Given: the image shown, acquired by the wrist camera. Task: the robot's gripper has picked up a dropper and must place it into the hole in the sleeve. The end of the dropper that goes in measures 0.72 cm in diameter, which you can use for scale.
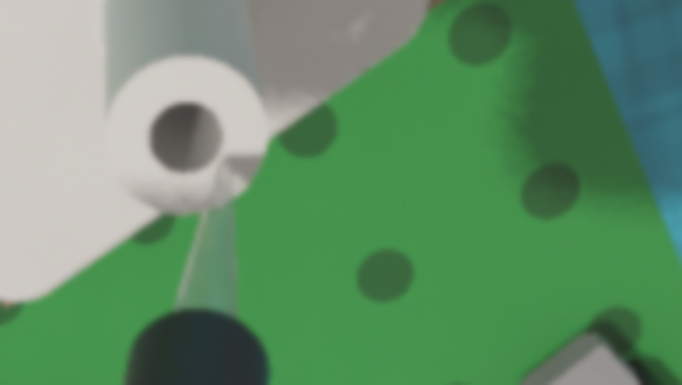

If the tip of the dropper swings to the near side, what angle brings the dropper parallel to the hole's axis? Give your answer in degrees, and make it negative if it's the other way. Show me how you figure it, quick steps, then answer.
Tip at (224, 166)
30 mm back along its center line: (204, 322)
If it were straight, that would be at (241, 305)
The difference has a component of 14.2 px to the far side
At about 9.8 px/mm, that's 14.2 / 9.8 = 1.4 mm
Its rear end leans asin(1.4 / 30) = 3° that way, so its tip points to the near side
Answer: -3
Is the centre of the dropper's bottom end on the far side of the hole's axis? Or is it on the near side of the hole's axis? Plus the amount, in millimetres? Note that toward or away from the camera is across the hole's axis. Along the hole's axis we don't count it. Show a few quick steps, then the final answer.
Tip at (224, 166), hole at (185, 138)
Gap along the axis ≈ 1.5 mm
Pushed straight in, it lands at (224, 160)
Its miss has a component of 27.1 px to the far side
Scale that way ≈ 9.24 px/mm
Offset = 27.1 / 9.24 = 2.9 mm
Answer: Far side, 2.9 mm
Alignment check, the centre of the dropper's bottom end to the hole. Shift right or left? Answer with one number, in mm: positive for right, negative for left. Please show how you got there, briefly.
Tip at (224, 166), hole at (185, 138)
Gap along the axis ≈ 1.5 mm
Pushed straight in, it lands at (224, 160)
Its miss has a component of 35.9 px right
Scale that way ≈ 9.65 px/mm
Offset = 35.9 / 9.65 = 3.7 mm
Answer: -3.7
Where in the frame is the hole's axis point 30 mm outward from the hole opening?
(197, 273)
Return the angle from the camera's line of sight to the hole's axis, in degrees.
23 degrees
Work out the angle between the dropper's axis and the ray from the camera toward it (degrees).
28 degrees
